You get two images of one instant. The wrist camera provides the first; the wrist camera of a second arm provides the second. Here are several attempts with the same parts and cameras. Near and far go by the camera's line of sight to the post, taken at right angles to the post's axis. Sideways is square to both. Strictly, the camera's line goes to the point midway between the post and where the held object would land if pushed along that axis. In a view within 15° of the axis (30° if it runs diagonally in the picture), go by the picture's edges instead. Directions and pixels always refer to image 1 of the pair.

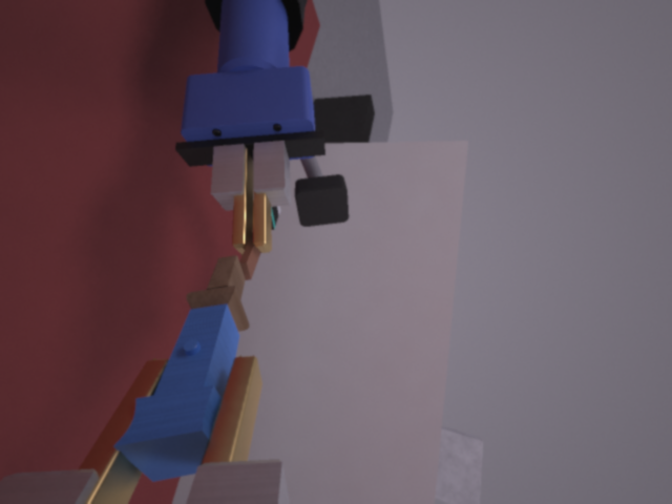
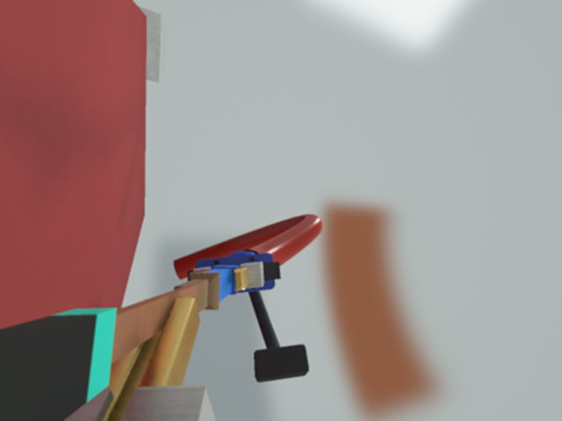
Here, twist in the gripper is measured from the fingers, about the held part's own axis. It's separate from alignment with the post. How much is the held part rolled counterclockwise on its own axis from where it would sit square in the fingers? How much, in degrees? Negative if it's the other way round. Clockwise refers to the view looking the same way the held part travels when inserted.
5

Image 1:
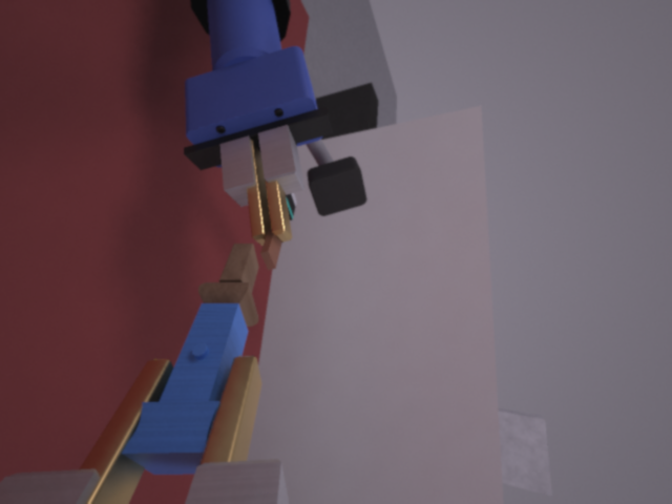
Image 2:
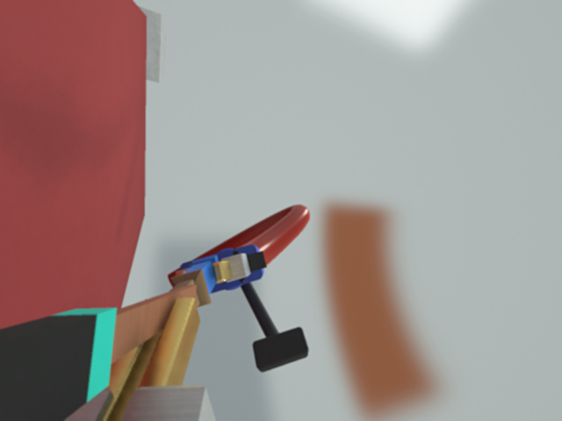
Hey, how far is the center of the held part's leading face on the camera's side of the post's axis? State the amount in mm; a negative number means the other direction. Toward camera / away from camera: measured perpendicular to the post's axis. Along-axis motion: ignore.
0
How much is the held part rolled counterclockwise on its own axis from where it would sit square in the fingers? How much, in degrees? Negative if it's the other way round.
0

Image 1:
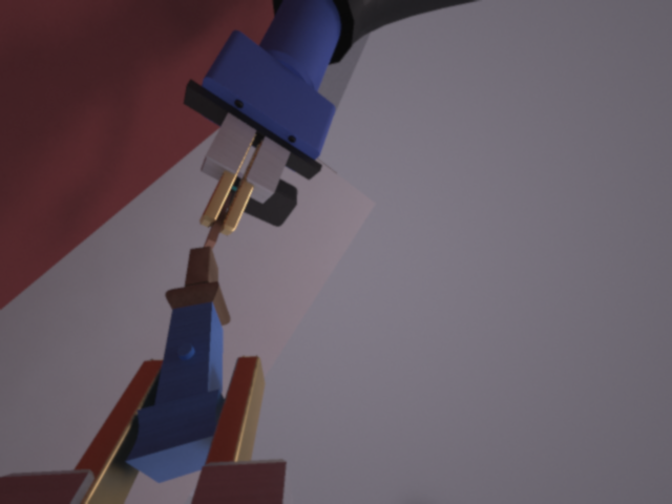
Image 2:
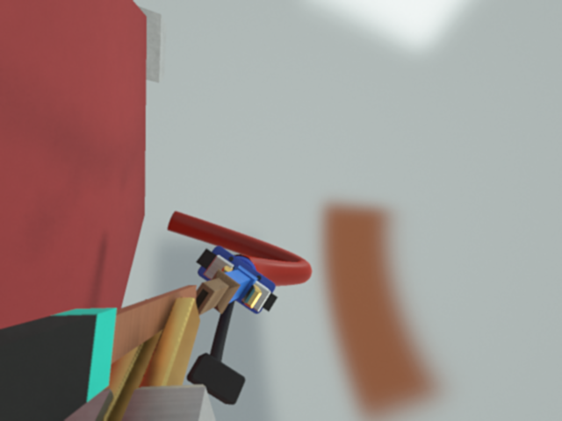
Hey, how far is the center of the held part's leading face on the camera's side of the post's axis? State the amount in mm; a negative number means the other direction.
4
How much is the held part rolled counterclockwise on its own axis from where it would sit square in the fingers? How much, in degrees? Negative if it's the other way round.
-1

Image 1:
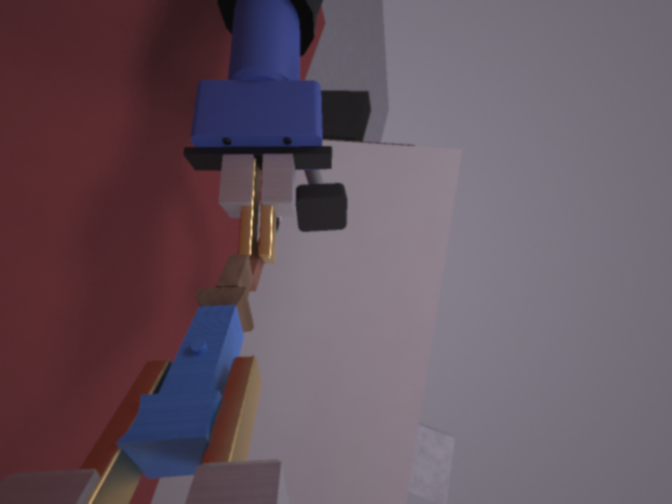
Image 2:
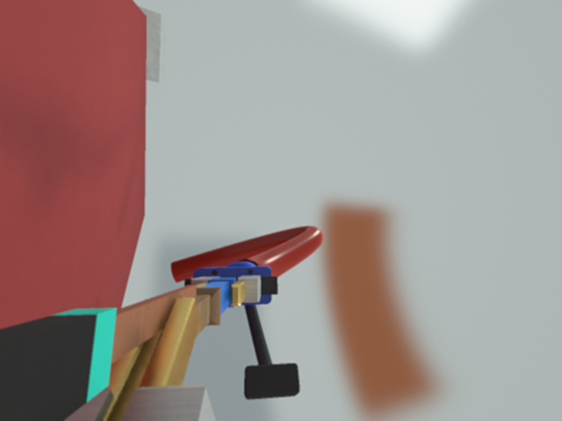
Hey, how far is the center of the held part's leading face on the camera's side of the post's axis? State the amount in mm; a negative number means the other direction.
9
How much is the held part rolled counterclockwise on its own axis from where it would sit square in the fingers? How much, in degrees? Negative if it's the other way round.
0
